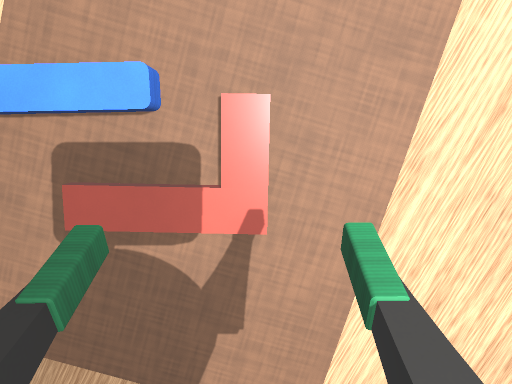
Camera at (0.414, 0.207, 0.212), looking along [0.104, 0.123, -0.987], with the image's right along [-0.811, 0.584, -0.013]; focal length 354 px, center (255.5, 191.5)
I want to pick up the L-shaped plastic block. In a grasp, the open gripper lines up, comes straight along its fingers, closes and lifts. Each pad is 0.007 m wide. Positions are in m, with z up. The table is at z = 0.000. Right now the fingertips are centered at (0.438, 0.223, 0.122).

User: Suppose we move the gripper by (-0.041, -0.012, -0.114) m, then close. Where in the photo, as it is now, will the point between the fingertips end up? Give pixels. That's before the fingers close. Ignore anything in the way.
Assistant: (289, 122)

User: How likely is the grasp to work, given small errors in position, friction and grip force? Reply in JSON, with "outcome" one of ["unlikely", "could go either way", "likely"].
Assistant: {"outcome": "unlikely"}
